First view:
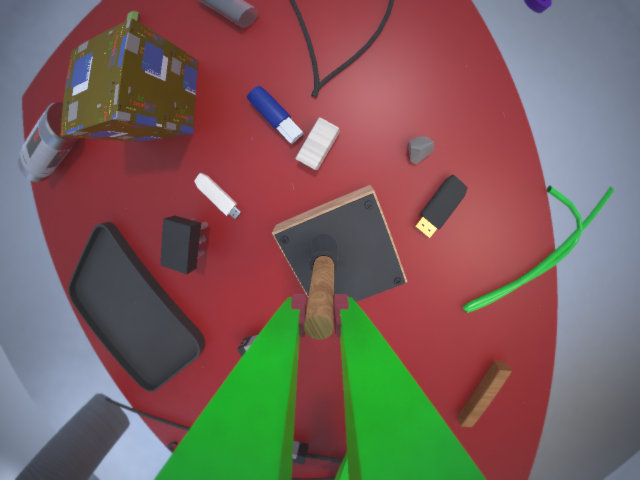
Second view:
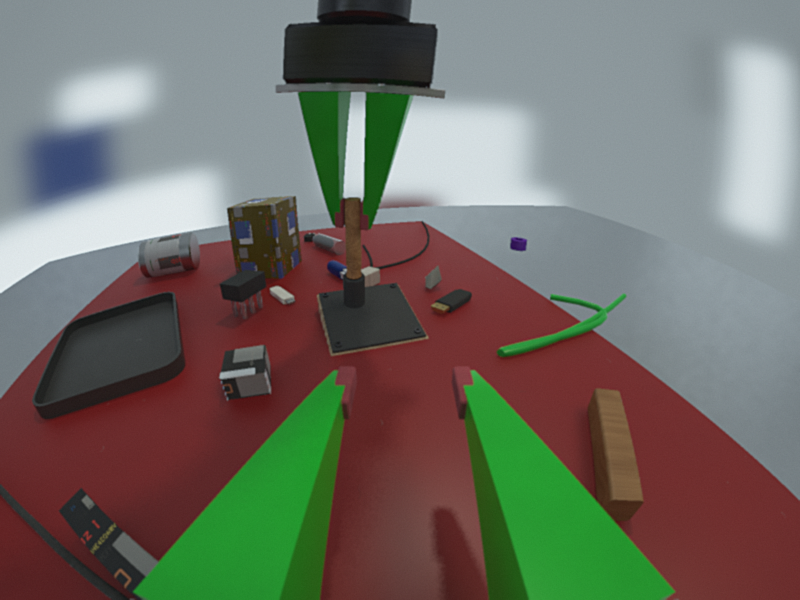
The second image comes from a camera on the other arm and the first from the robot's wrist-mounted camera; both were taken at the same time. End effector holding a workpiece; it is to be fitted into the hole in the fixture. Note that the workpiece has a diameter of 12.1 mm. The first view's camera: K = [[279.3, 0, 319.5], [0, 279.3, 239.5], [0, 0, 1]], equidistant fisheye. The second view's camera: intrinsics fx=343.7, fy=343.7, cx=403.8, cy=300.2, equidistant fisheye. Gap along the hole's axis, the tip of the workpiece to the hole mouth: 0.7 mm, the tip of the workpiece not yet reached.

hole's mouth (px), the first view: (323, 264)
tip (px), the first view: (323, 265)
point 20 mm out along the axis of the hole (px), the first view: (323, 281)
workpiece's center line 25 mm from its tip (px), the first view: (322, 284)
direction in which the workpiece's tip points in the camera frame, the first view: [0.05, -0.32, 0.95]
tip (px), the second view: (354, 275)
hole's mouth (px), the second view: (353, 275)
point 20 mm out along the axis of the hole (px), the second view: (353, 254)
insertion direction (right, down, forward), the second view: [-0.07, 0.81, 0.59]
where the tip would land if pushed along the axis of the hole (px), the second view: (354, 276)
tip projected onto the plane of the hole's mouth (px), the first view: (323, 264)
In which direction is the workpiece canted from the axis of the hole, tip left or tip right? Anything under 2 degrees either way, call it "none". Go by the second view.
none
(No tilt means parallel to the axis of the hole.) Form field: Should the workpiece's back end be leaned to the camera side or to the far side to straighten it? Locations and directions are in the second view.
The back end should be leaned 5° to the camera side.
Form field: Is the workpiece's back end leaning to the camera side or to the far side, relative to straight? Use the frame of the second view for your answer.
The back end leans 5° to the far side.
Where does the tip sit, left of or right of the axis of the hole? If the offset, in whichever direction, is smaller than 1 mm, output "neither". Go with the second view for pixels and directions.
neither
